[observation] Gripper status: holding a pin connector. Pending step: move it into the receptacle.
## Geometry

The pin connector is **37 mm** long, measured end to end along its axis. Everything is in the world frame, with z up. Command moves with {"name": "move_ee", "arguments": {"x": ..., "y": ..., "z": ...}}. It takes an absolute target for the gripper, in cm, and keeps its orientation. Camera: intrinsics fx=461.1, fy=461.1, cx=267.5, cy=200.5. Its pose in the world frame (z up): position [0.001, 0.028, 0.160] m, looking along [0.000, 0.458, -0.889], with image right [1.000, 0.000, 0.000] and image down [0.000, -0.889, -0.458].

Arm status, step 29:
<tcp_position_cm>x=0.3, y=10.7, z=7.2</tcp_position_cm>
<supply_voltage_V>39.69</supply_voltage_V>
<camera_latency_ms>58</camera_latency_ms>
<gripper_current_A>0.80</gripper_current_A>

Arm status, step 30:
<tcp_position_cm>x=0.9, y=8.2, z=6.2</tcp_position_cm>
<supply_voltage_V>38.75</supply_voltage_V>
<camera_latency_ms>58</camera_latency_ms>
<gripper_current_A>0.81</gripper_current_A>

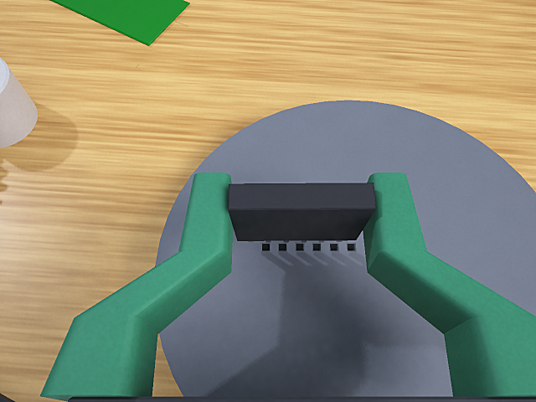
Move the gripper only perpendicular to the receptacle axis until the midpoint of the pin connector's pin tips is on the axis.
{"name": "move_ee", "arguments": {"x": 1.3, "y": 8.2, "z": 6.2}}
